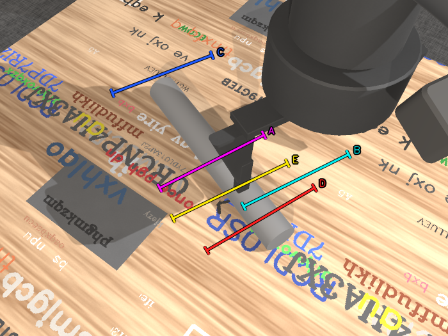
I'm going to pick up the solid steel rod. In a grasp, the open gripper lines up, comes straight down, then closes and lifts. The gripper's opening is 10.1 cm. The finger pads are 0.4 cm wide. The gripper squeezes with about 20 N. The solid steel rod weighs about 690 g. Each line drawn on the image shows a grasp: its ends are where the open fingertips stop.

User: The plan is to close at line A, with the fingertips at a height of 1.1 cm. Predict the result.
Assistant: It's held firmly, and lifts cleanly.
